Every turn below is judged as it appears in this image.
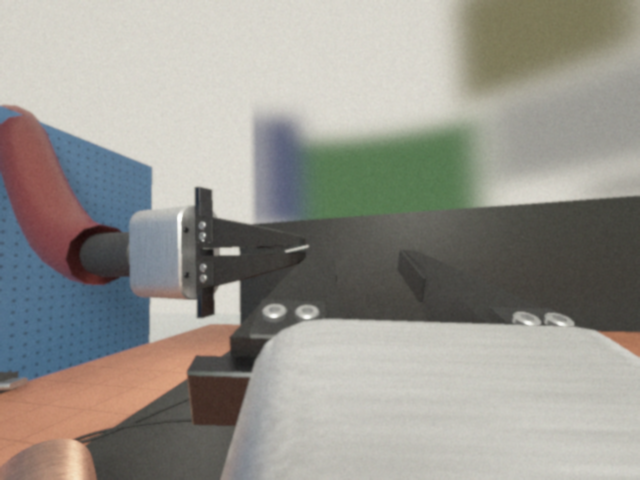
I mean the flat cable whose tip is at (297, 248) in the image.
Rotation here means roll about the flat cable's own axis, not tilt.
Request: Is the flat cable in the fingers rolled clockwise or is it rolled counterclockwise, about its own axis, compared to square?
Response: counterclockwise
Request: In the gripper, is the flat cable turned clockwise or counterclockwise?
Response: counterclockwise
